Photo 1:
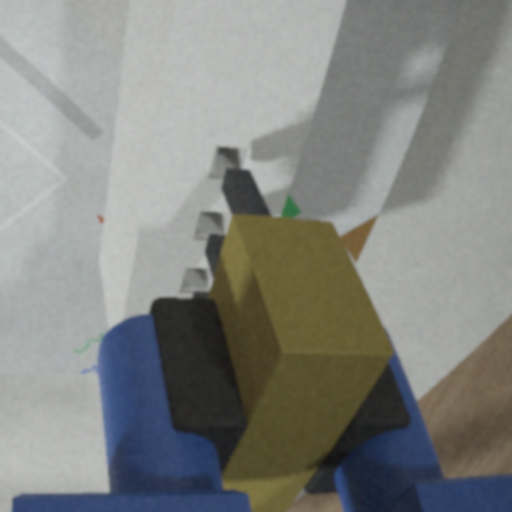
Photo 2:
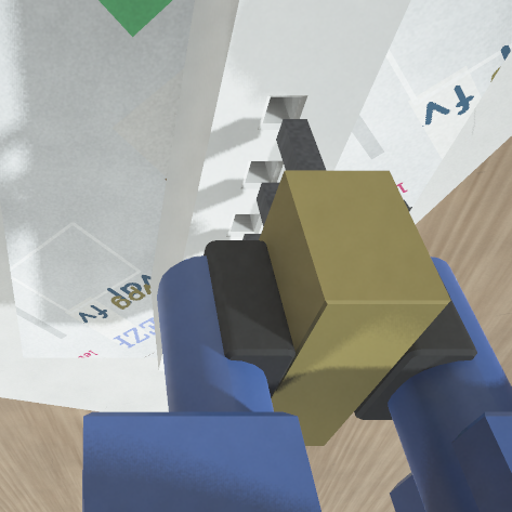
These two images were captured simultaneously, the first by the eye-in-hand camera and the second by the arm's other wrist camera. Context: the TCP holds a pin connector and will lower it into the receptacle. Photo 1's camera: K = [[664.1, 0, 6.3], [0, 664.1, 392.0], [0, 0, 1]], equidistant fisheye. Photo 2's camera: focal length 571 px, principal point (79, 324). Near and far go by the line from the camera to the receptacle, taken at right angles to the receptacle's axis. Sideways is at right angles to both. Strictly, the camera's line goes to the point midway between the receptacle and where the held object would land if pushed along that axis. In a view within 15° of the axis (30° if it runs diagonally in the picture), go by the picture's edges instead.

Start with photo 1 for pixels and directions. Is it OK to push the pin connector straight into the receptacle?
Yes. It's lined up and straight, so push it straight in.
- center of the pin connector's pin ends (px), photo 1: (217, 243)
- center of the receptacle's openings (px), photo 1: (215, 226)
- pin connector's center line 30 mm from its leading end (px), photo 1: (267, 403)
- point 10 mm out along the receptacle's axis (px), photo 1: (229, 269)
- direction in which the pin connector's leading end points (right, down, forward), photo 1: [0.00, -0.80, 0.61]
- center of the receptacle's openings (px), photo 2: (262, 175)
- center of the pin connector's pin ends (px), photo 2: (269, 190)
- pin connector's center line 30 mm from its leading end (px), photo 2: (311, 340)
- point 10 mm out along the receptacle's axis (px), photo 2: (273, 215)
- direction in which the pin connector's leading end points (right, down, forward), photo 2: [0.00, -0.82, 0.58]
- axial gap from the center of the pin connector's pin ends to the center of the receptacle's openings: 4 mm
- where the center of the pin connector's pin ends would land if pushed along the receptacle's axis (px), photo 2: (264, 174)
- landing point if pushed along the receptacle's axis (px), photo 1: (212, 226)
